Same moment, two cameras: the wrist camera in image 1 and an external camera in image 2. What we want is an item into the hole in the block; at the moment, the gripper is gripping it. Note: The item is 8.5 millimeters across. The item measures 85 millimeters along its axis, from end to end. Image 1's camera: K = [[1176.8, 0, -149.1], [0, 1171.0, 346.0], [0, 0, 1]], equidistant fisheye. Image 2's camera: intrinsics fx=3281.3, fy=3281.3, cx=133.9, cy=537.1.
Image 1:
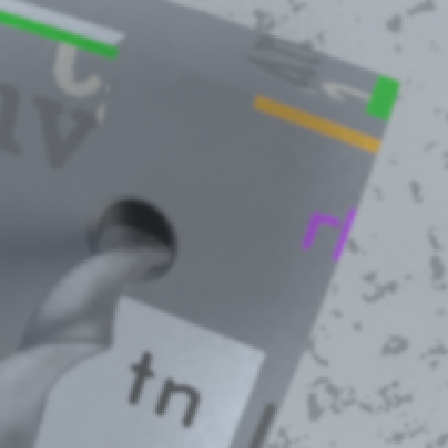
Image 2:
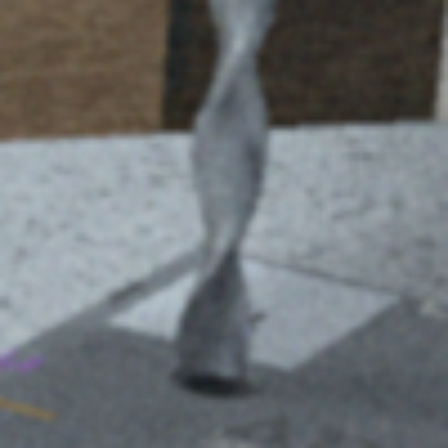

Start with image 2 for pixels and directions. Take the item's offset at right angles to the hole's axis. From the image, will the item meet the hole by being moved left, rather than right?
No

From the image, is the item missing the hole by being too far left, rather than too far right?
Yes

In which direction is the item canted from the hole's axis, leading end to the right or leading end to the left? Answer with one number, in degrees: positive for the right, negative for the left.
0

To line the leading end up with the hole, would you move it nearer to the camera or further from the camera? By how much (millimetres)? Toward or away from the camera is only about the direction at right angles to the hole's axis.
0 mm

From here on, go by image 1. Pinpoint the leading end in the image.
(136, 245)

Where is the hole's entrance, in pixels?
(131, 239)

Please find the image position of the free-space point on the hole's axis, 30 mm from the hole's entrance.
(31, 366)

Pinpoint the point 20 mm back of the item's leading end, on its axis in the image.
(75, 325)

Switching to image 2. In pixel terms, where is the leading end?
(211, 366)

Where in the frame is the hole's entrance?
(220, 379)

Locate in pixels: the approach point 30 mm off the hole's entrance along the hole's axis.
(242, 117)

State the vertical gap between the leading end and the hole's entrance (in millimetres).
1

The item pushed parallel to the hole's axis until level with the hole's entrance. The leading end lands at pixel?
(210, 378)

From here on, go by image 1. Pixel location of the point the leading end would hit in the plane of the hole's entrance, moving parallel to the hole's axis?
(140, 240)
